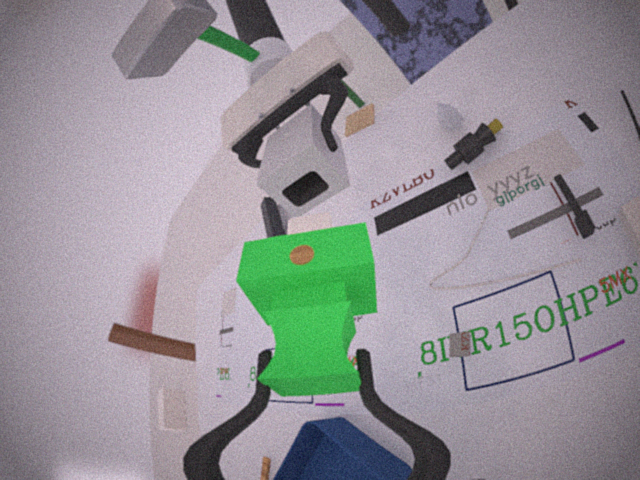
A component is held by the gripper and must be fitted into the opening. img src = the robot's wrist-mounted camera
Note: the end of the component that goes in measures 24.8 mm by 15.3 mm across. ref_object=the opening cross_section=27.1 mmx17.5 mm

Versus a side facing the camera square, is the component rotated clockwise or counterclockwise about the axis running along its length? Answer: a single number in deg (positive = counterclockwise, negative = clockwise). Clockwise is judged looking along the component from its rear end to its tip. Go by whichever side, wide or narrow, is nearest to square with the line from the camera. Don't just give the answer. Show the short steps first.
Across its tip, its midline runs from (291, 227) to (331, 221)
Square to the camera, that would run from (291, 224) to (331, 224)
So it's rolled about 12° counterclockwise
So: 12

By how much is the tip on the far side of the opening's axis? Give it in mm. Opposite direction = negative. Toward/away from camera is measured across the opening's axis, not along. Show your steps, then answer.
Tip at (311, 224), opening at (305, 189)
Gap along the axis ≈ 27.1 mm
Pushed straight in, it lands at (311, 195)
Its miss has a component of 5.9 px away from the camera
Scale that way ≈ 1.22 px/mm
Offset = 5.9 / 1.22 = 4.8 mm
So: 4.8

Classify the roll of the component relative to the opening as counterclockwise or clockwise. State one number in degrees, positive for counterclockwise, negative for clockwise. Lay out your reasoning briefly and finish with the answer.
Across its tip, its midline runs from (291, 227) to (331, 221)
Matched to the opening, that would run from (296, 233) to (327, 214)
So it's rolled about 27° clockwise
So: -27

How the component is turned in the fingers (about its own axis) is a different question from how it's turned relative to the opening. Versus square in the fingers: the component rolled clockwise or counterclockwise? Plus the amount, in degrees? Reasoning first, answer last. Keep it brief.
Across its tip, its midline runs from (291, 227) to (331, 221)
Square in the fingers, that would run from (291, 224) to (331, 224)
So it's rolled about 11° counterclockwise
So: 11 degrees counterclockwise

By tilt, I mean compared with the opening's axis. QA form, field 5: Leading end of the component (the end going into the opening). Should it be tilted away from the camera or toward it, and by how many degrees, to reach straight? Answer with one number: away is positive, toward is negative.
-3°

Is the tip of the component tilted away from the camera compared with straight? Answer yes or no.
yes
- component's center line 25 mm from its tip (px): (311, 256)
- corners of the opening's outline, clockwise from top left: (280, 192), (313, 169), (330, 187), (298, 207)
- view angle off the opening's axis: 37 degrees
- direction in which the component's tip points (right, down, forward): [-0.03, -0.70, 0.71]
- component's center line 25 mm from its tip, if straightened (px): (312, 258)
